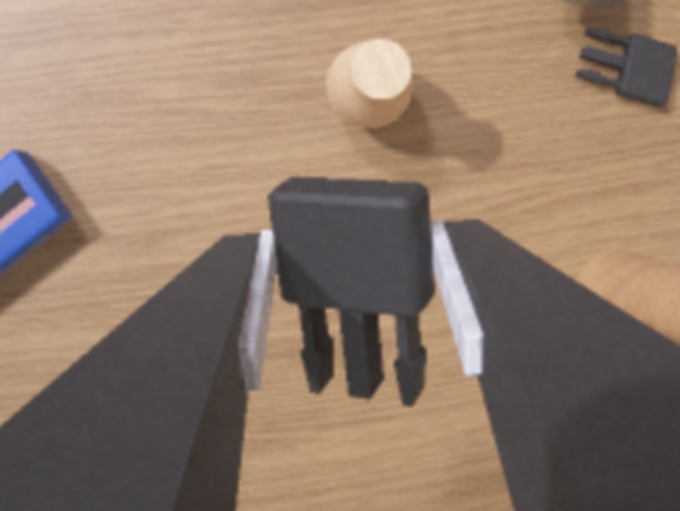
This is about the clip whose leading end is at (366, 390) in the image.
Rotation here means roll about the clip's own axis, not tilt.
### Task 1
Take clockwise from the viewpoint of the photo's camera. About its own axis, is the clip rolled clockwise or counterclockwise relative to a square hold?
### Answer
clockwise

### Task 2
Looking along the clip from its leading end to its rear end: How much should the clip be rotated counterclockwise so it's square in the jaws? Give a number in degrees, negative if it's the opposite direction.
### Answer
-24

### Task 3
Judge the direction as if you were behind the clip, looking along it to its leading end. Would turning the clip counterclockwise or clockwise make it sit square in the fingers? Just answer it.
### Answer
counterclockwise
